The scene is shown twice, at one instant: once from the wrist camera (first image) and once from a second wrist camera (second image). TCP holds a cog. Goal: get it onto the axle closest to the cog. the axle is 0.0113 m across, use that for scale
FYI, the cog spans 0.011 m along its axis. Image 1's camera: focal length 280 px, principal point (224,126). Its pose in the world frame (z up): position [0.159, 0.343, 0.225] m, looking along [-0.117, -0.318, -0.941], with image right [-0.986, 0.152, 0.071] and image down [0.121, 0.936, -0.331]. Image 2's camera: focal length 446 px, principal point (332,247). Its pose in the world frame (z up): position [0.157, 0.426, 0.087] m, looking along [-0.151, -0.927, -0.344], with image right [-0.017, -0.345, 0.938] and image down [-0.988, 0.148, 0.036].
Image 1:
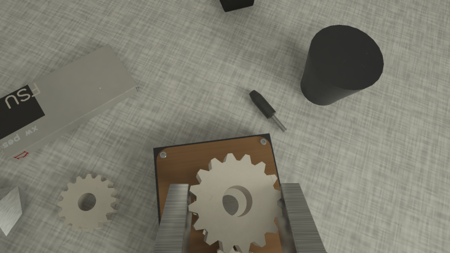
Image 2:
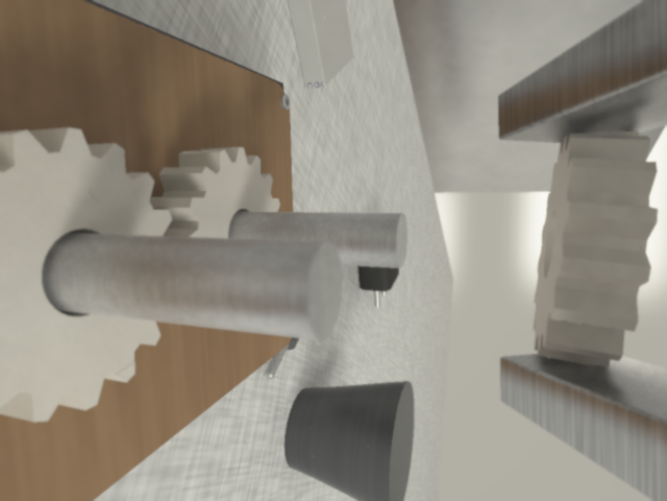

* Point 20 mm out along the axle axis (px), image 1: (231,202)
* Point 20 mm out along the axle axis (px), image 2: (506,243)
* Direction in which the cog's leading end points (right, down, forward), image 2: [-0.93, -0.12, 0.35]
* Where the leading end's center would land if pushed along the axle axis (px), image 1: (227,206)
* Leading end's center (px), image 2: (549,244)
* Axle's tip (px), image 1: (228,205)

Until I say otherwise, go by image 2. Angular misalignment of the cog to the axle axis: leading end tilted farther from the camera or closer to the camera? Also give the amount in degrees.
Farther, 0.4°
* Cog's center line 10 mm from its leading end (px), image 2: (612,250)
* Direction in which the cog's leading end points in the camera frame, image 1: [-0.15, 0.32, 0.93]
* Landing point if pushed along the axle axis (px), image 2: (401,239)

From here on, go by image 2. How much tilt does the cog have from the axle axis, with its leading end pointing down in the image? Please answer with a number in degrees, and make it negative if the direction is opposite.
-4.8

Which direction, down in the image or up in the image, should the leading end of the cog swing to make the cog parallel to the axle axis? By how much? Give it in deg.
Down, 4.8°

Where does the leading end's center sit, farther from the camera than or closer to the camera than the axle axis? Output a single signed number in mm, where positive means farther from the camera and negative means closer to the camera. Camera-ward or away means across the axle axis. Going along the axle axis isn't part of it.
0

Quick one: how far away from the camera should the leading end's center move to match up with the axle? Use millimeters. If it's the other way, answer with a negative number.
0
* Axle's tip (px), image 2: (402,240)
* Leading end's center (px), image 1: (232,202)
